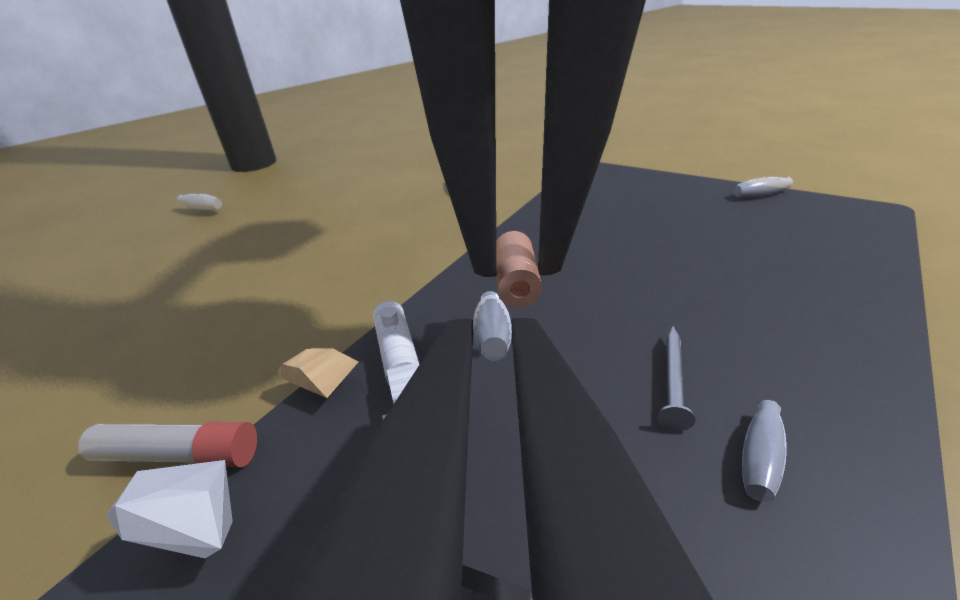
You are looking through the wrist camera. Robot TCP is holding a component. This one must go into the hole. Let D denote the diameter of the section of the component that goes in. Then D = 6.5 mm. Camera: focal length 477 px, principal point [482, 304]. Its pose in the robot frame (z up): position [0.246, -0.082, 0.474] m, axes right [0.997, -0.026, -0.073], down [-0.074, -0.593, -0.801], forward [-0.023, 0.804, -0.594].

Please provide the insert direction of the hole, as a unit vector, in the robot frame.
[0.00, 1.00, -0.08]

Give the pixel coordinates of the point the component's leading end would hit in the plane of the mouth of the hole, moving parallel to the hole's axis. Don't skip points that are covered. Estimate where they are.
[489, 294]

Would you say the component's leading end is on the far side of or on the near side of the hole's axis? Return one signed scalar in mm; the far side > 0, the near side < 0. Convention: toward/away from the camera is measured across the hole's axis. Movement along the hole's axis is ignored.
0.6

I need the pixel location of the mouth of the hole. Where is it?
[520, 289]

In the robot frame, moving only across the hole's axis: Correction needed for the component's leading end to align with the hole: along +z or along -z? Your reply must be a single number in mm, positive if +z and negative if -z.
1.1

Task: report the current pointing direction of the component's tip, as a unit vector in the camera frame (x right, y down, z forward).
[-0.02, -0.39, 0.92]

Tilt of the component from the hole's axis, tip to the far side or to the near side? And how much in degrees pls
Far side, 9 degrees

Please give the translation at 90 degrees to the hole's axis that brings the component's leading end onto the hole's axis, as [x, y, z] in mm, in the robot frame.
[10.9, 0.1, 1.1]

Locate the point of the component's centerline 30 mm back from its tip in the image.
[493, 338]

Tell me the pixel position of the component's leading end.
[489, 299]
